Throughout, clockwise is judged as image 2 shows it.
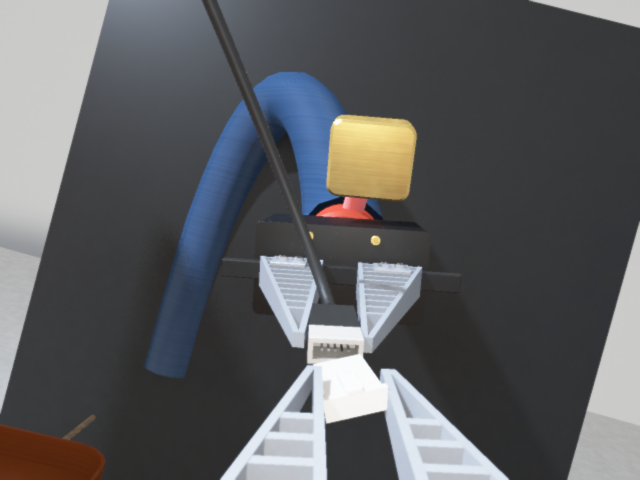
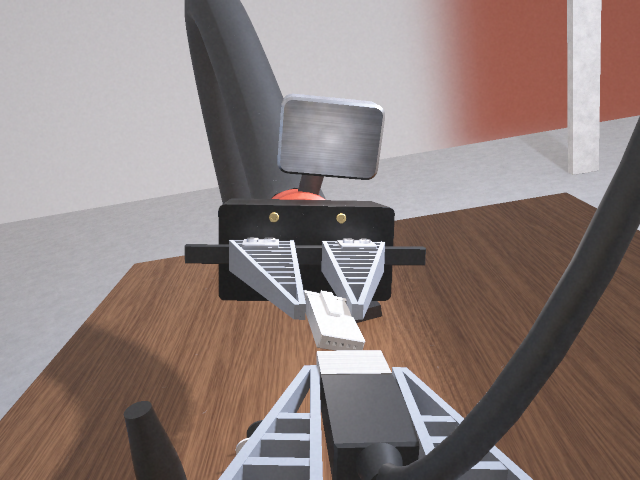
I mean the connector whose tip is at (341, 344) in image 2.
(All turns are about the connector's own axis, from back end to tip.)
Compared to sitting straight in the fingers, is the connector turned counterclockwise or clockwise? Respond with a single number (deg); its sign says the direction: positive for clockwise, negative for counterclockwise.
14
